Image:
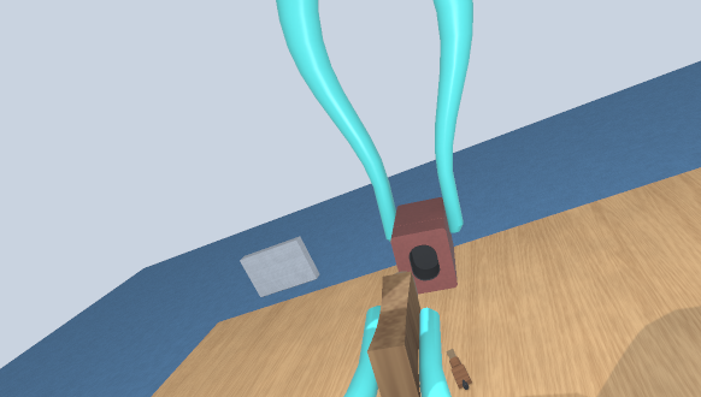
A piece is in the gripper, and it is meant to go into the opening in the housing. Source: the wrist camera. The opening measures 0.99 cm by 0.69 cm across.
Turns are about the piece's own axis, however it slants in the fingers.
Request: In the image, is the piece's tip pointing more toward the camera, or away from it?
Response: Away

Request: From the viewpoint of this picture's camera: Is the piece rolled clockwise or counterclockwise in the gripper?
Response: Counterclockwise
